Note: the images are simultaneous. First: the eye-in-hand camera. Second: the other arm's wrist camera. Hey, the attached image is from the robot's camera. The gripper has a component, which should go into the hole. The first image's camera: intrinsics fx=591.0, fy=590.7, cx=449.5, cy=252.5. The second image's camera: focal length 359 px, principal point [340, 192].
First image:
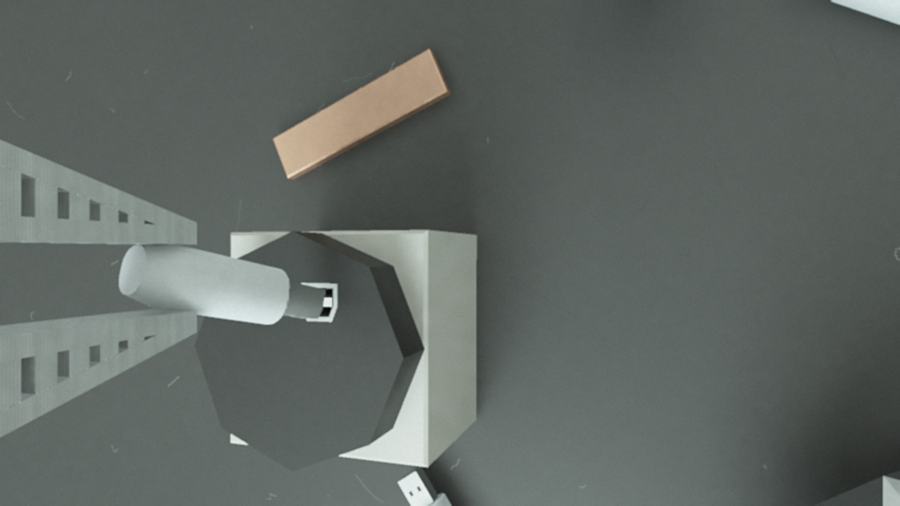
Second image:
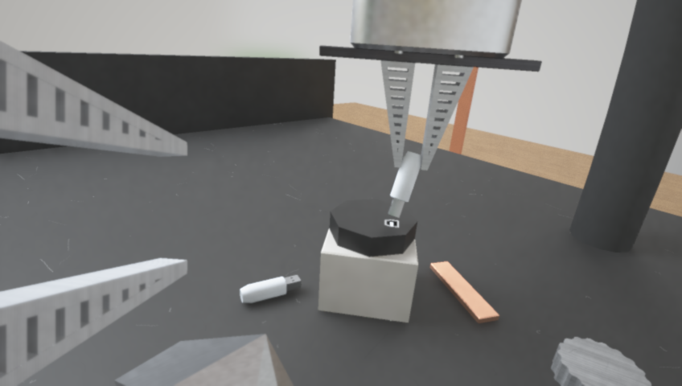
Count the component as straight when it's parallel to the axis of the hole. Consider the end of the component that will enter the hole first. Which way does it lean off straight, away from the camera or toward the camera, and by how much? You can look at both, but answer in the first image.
Toward the camera, 16°

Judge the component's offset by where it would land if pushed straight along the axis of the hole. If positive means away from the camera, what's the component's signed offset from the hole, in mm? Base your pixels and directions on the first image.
-2.5 mm

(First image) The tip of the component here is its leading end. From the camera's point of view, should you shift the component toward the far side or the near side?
The far side

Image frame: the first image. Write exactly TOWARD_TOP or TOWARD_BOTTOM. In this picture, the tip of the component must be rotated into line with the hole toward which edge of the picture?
TOWARD_TOP

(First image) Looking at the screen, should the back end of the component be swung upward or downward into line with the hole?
downward

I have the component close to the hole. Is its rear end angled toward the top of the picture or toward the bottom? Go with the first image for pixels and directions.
Top
